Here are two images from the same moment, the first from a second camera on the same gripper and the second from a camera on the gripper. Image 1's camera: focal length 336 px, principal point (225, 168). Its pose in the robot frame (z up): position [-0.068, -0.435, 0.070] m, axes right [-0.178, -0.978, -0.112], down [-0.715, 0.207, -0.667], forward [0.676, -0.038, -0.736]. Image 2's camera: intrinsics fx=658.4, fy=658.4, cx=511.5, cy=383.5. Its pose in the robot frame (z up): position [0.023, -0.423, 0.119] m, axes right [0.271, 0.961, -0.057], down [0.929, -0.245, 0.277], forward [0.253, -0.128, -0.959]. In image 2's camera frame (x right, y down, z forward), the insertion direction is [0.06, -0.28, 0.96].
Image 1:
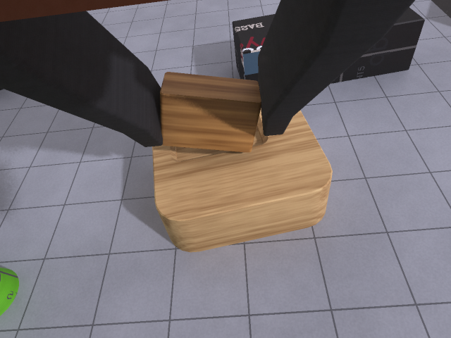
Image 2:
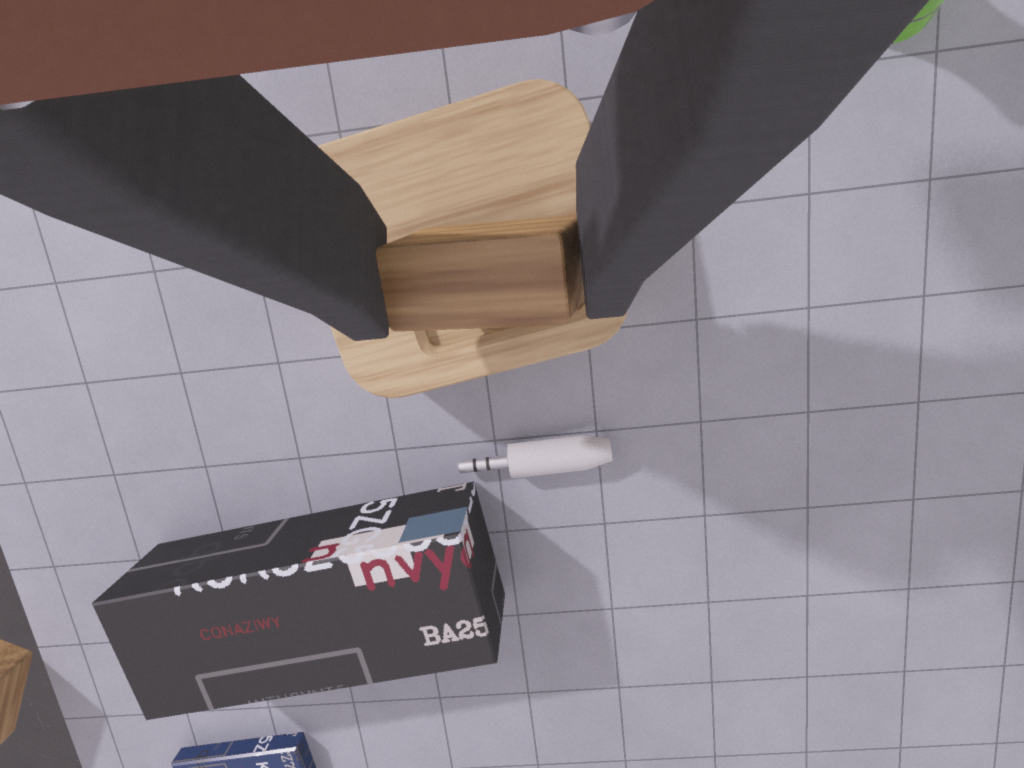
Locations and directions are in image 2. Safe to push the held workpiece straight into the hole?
Not yet. Swing the held workpiece's rear end 13° right and 6° up in the image, pivoting on its leading end. Turn it 10° counterclockwise, as seen from its rear end. Shift the held workpiece 0.23 cm left and 0.74 cm down in the image. Then push it straight in.
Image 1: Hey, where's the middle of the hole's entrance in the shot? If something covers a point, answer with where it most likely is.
(216, 135)
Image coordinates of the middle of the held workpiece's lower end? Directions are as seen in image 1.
(207, 136)
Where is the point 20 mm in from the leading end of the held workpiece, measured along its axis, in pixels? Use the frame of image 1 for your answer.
(211, 92)
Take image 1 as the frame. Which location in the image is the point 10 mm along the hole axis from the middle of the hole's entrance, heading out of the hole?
(213, 117)
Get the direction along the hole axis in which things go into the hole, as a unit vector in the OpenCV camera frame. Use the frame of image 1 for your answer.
[0.11, 0.67, 0.74]
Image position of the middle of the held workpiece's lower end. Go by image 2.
(504, 260)
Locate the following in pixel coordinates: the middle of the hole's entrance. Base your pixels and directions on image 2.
(496, 291)
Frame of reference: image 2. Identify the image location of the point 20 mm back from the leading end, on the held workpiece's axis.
(473, 282)
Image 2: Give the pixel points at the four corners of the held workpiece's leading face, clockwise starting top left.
(421, 227), (584, 213), (591, 293), (433, 301)
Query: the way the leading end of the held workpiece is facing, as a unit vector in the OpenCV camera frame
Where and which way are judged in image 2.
[0.27, -0.37, 0.89]
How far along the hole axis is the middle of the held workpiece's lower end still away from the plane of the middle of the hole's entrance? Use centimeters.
0.61 cm
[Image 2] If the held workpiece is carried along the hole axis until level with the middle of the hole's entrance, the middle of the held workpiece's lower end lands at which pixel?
(506, 257)
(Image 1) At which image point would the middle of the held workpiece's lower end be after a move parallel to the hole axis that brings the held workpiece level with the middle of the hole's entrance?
(209, 147)
